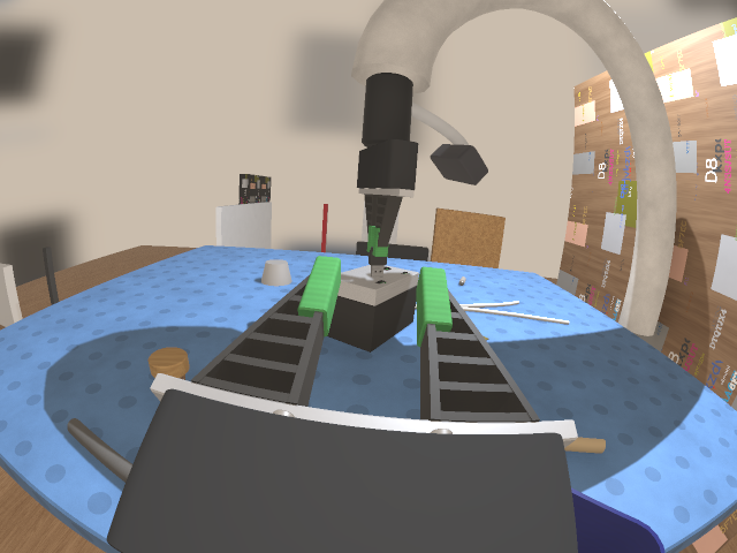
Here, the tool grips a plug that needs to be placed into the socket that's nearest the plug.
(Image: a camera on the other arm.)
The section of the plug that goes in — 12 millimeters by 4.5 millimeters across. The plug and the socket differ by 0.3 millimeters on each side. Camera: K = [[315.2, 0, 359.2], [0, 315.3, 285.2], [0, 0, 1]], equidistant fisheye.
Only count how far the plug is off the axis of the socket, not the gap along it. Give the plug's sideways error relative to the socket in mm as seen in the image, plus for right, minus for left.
-3.9 mm
